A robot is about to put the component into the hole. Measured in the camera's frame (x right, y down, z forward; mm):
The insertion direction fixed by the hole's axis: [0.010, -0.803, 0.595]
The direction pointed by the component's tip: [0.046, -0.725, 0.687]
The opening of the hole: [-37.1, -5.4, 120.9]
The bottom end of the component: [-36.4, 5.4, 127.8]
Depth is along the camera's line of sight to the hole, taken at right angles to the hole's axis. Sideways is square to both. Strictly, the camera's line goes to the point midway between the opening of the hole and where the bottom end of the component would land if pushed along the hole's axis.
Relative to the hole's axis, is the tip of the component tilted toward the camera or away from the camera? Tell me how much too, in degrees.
Away, 6°
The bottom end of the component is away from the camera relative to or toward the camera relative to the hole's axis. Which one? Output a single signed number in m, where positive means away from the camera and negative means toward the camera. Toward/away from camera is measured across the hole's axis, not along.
0.0110
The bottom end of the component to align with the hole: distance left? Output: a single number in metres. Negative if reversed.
0.0050
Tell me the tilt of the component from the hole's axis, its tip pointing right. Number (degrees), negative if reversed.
4
